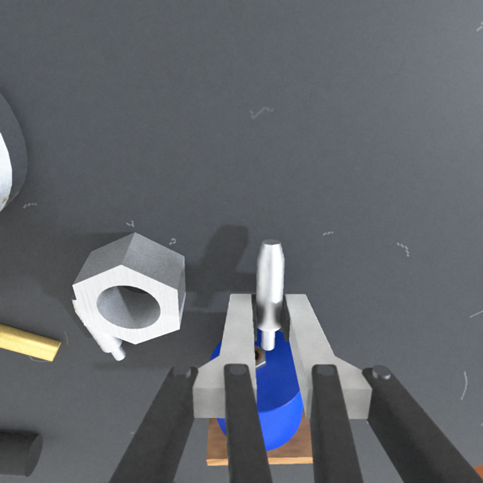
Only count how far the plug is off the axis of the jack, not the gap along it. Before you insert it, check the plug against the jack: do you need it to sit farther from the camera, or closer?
Closer

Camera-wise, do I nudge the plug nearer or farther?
nearer

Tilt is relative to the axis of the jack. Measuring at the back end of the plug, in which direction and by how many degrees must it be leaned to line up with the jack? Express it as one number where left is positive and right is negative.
+2.2°

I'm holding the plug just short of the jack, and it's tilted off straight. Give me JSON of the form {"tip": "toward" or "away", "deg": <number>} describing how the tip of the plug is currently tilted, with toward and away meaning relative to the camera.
{"tip": "toward", "deg": 17.8}

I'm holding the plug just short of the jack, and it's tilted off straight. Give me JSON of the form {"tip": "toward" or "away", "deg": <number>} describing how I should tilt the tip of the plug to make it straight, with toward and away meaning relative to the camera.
{"tip": "away", "deg": 17.8}

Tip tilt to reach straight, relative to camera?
17.8° away from the camera.

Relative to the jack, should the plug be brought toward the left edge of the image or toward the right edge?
It should be brought toward the left edge.

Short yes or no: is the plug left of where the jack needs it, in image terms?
No
